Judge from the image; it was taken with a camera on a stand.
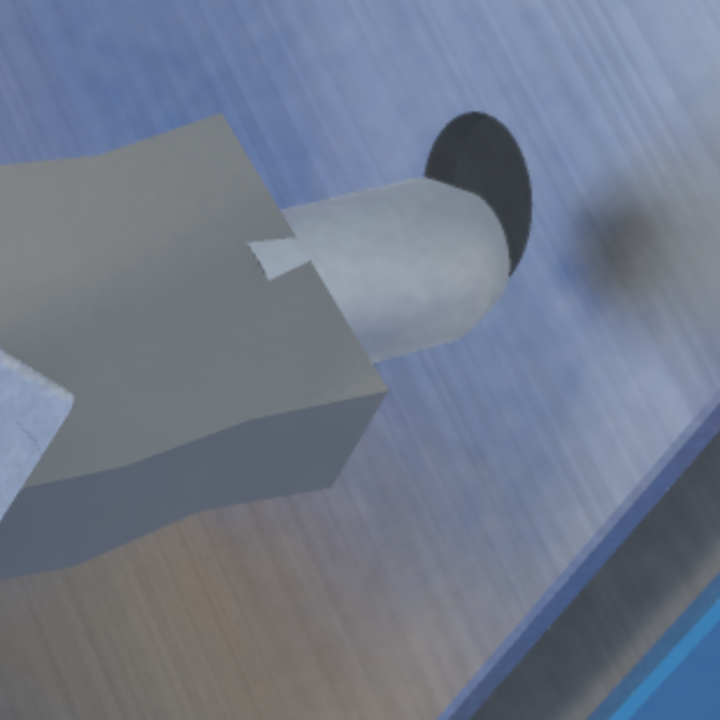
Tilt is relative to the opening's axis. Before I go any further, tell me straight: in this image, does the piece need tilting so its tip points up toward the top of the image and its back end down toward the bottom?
No
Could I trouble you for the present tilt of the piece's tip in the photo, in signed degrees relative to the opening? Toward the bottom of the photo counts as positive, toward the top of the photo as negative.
-9°
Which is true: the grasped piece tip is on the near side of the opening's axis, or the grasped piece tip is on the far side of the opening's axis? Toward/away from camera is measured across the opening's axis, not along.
near side
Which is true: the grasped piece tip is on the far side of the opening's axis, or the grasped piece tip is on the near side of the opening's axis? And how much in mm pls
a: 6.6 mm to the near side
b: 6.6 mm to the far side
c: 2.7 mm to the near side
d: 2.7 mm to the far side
a
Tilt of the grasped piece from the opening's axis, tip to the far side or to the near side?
near side
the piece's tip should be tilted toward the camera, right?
no
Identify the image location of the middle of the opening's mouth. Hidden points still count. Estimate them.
[476, 201]
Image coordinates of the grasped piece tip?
[474, 249]
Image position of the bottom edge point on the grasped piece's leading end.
[484, 305]
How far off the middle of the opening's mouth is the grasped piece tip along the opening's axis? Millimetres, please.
5.3 mm
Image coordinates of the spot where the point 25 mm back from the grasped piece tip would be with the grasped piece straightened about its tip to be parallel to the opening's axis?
[106, 268]
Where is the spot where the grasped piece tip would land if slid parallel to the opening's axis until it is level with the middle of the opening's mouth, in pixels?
[544, 245]
